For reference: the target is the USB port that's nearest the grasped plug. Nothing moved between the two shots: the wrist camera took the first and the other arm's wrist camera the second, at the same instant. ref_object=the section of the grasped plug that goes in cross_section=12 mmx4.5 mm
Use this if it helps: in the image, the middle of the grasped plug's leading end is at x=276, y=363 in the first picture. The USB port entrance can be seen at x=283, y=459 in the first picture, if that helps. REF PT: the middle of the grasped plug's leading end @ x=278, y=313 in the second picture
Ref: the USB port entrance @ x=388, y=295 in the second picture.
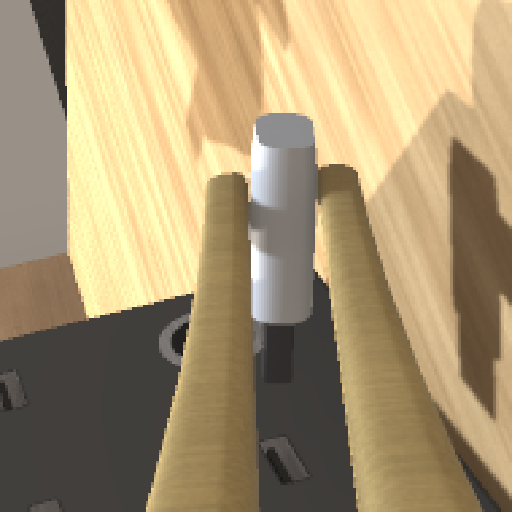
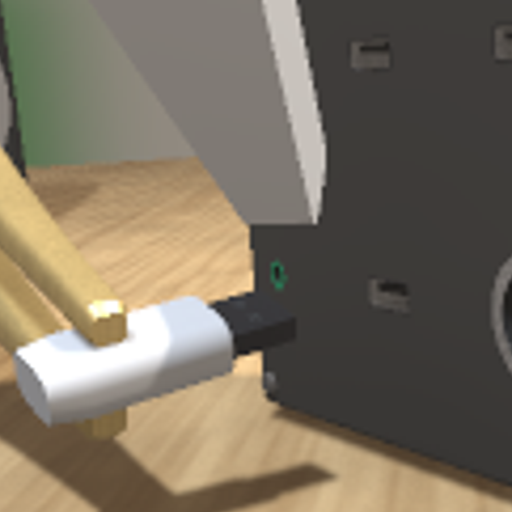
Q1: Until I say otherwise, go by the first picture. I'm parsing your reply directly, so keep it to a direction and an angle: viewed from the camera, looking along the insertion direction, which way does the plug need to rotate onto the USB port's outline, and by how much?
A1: counterclockwise 18°
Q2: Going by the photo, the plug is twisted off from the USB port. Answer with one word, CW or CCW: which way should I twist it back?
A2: CCW
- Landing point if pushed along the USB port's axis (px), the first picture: x=285, y=463
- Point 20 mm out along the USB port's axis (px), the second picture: x=286, y=313
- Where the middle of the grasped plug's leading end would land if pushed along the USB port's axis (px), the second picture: x=385, y=294
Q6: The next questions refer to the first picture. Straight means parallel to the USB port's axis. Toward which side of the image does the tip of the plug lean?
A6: Left
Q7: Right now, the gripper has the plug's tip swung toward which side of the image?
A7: Left
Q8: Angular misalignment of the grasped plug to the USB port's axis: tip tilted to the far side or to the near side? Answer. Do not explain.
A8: Near side
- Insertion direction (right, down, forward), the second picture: [0.79, -0.17, 0.58]
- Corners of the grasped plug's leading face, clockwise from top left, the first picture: x=261, y=344, x=288, y=344, x=291, y=384, x=263, y=384
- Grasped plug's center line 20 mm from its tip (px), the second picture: x=166, y=347
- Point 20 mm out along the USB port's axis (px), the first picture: x=274, y=364
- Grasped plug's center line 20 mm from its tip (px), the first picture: x=280, y=256
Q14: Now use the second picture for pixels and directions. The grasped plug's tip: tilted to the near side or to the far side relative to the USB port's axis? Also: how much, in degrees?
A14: Near side, 1 deg
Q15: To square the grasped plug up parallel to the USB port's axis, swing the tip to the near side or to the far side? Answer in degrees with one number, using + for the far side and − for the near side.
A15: +1
